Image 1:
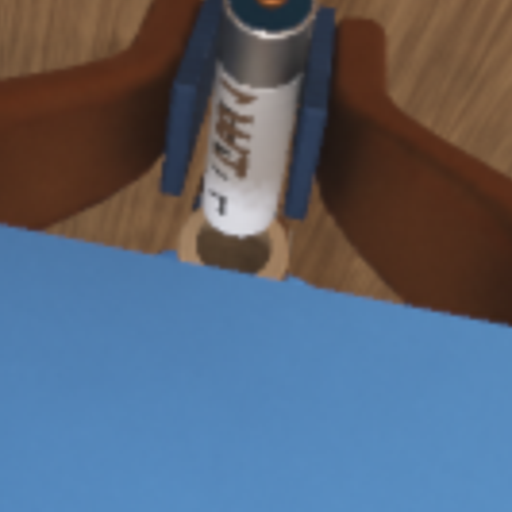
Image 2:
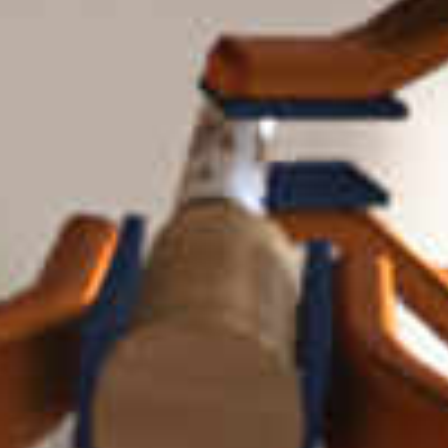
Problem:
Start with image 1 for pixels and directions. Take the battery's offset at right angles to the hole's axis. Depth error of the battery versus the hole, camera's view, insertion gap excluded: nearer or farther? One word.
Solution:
farther

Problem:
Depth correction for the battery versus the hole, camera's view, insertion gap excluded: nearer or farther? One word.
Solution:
nearer

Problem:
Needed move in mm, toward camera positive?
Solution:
1.4 mm
